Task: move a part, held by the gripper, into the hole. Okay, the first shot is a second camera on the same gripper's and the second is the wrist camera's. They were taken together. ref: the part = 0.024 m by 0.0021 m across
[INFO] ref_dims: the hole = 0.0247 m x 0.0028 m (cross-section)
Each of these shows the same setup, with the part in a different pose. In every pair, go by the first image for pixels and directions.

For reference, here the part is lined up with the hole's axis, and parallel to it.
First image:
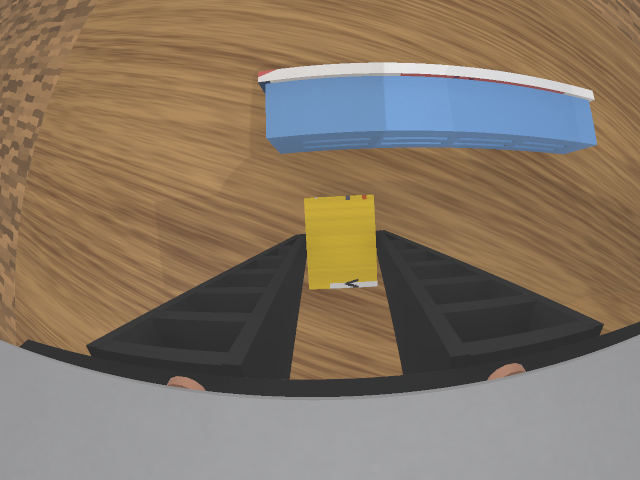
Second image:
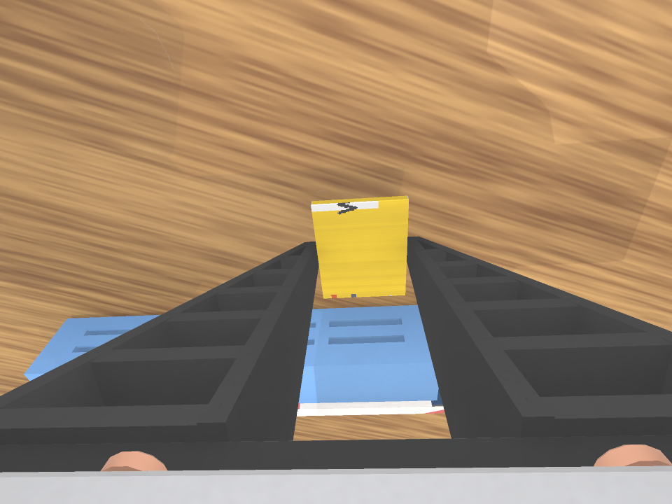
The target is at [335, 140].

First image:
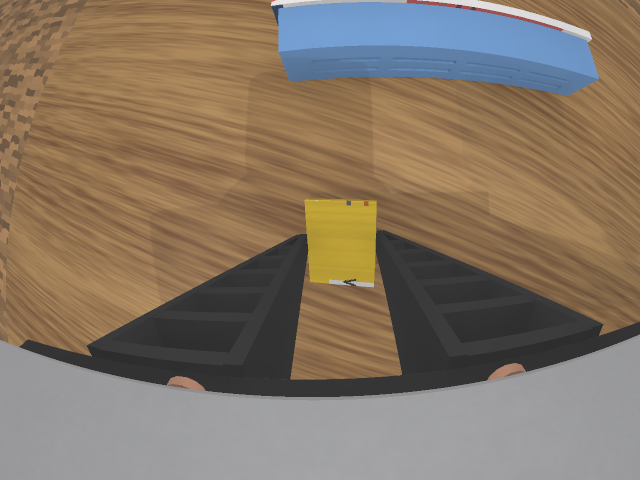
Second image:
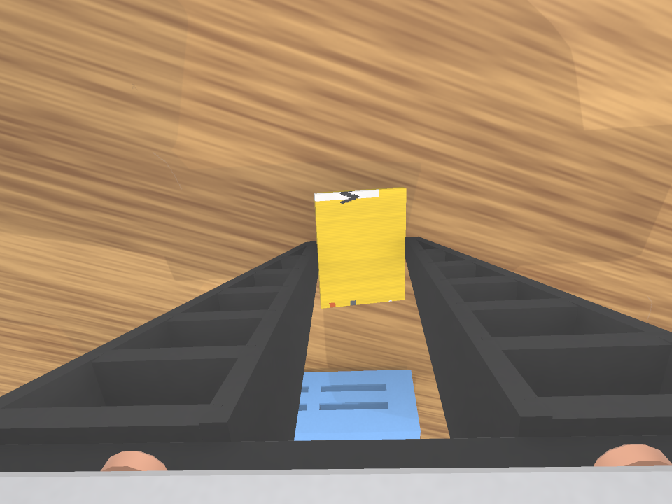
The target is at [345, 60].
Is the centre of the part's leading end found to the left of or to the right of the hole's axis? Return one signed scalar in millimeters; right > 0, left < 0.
-5.3
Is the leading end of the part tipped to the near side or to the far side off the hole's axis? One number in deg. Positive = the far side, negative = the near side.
-19
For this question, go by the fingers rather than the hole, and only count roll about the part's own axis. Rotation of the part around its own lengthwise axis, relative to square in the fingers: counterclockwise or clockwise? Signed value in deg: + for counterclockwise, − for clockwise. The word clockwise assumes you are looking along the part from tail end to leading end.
12
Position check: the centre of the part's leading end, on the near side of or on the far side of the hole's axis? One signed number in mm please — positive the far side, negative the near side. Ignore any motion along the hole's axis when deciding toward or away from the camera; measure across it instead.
0.3
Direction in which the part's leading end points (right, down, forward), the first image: [-0.05, -0.92, -0.39]

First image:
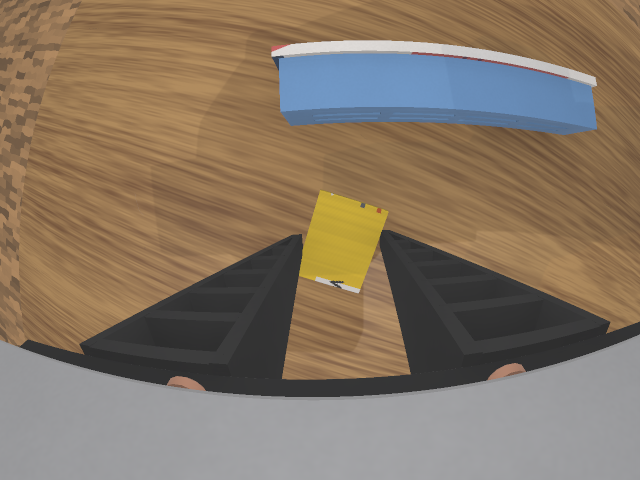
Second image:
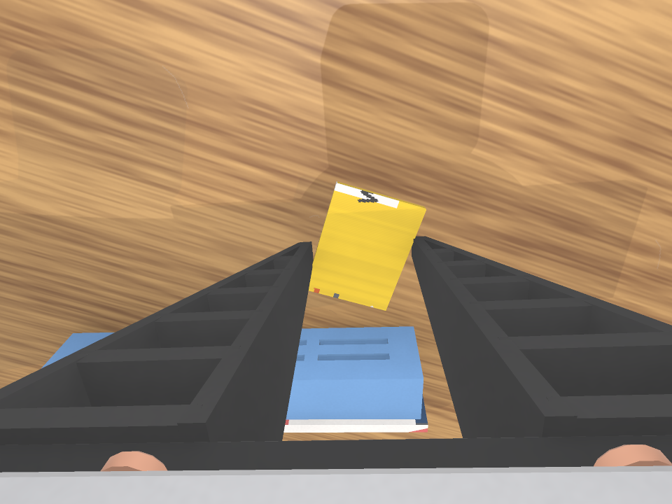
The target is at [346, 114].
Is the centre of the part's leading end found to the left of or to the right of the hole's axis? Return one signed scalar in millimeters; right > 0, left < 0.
1.3
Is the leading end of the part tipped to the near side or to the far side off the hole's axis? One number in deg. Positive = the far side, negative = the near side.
-6
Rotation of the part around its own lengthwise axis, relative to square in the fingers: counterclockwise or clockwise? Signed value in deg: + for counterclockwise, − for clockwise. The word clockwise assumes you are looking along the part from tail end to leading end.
1
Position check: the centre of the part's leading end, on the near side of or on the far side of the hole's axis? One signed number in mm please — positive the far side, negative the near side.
-7.7
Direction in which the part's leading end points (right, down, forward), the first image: [0.28, -0.91, -0.30]

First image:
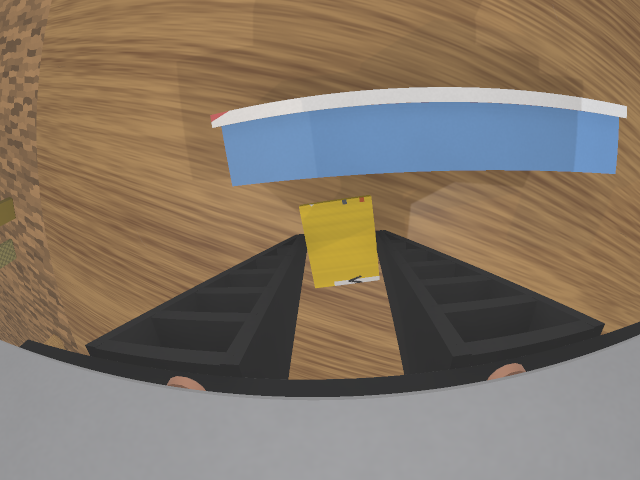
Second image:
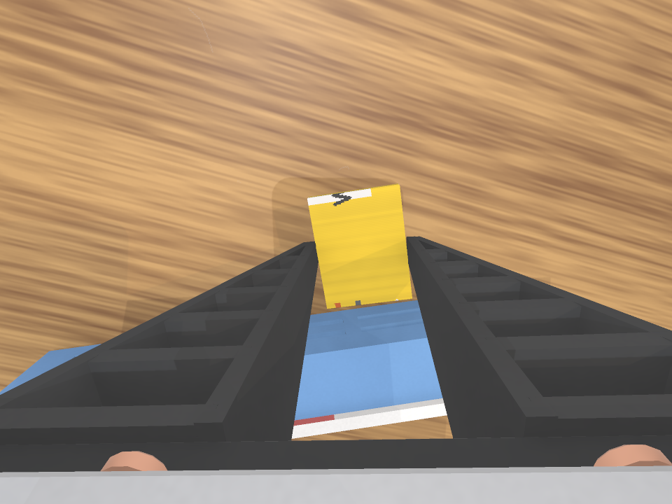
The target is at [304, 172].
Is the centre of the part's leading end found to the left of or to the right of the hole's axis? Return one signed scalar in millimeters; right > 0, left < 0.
8.8
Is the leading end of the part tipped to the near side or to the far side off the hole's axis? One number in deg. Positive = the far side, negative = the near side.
1
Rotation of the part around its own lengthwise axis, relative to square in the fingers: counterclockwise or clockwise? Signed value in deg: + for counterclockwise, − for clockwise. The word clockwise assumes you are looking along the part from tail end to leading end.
0
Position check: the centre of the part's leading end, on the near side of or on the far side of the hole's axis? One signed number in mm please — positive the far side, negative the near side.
-4.6
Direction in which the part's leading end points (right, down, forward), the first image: [-0.16, -0.91, -0.38]

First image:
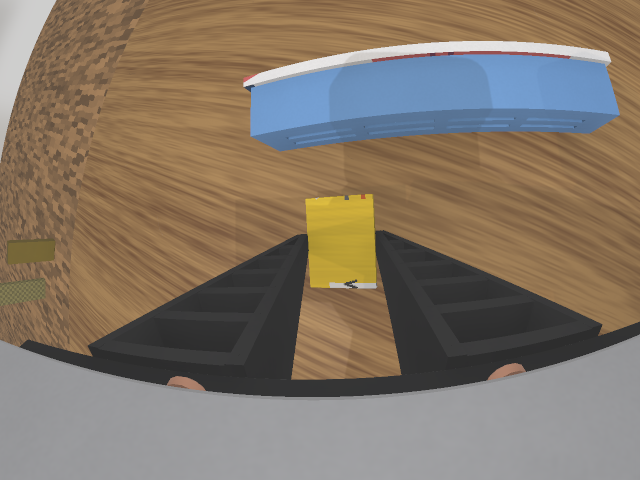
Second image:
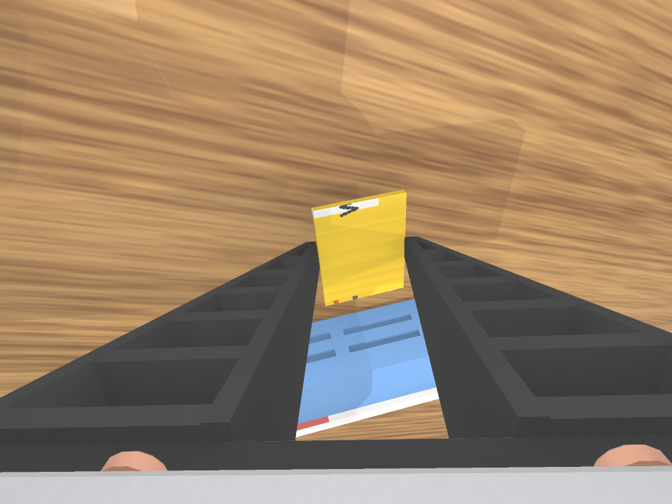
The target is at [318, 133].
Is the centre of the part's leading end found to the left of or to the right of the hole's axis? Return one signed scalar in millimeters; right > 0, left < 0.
6.1
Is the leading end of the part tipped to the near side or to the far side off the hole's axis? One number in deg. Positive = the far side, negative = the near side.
-2
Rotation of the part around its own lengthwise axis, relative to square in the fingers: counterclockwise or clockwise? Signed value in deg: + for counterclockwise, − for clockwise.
16
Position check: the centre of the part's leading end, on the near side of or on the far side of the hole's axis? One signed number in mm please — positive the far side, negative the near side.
-1.7
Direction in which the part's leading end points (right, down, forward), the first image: [-0.05, -1.00, -0.06]

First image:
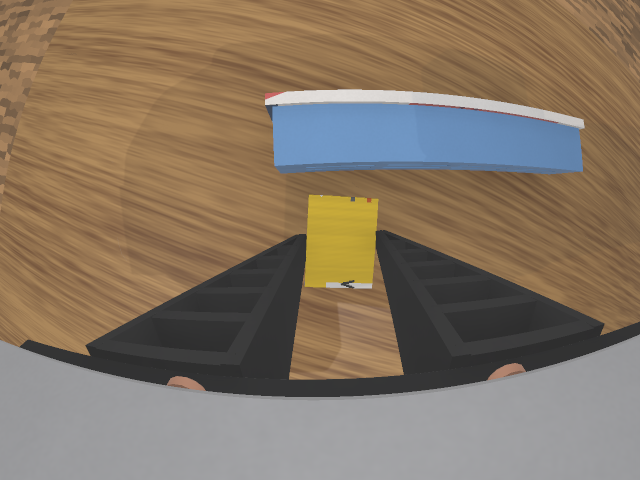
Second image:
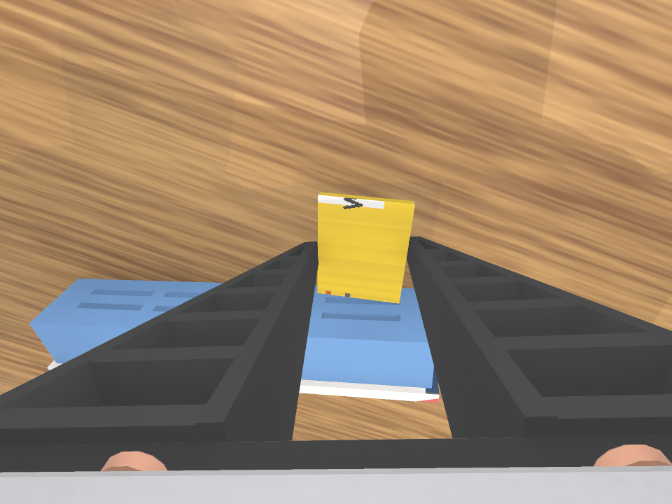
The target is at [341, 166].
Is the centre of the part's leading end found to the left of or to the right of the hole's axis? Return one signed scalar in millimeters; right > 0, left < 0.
0.4
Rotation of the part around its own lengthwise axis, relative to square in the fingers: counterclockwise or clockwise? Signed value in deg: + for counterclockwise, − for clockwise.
-7
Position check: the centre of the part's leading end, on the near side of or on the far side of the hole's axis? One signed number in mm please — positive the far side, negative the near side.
-3.0
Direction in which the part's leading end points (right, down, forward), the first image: [0.05, -0.99, -0.12]
